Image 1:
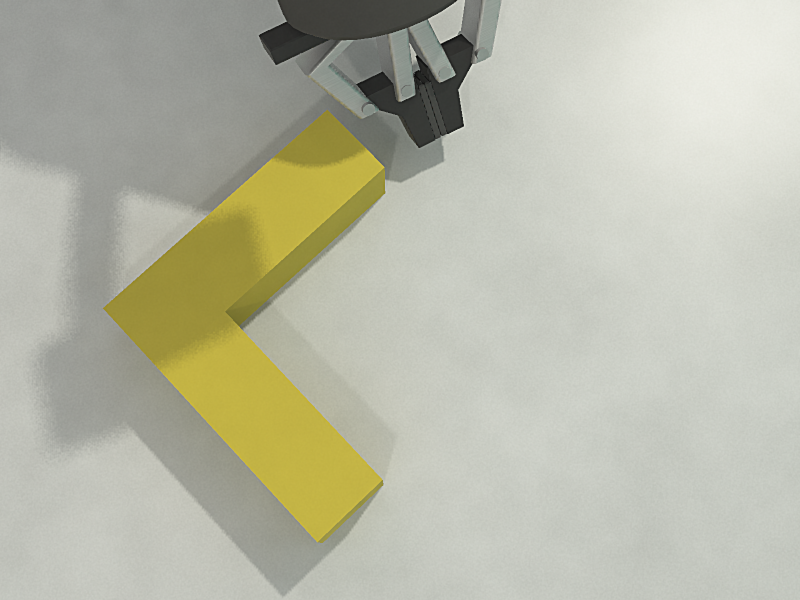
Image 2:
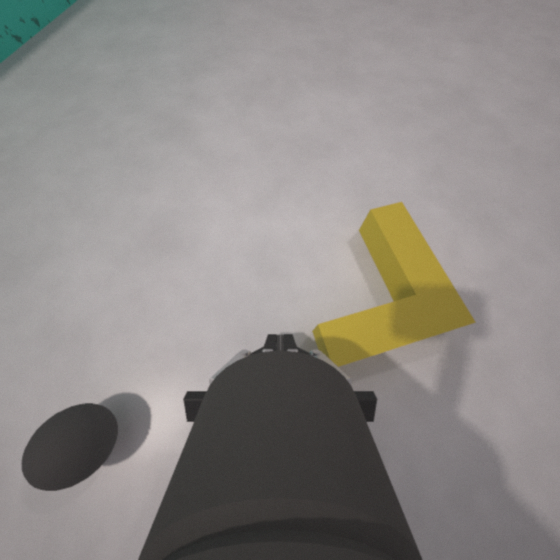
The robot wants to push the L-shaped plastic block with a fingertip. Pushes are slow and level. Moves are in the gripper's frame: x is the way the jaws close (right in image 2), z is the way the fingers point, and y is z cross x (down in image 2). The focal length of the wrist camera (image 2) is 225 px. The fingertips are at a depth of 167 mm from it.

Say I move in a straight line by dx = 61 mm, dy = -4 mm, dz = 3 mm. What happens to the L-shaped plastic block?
It slides, and turns counterclockwise by about 25° (seen from above).

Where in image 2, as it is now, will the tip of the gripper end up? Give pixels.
[361, 333]

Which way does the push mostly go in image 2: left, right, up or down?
right

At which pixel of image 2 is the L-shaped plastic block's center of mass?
[392, 293]

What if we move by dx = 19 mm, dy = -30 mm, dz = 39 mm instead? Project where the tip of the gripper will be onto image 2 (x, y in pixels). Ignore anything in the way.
[302, 284]
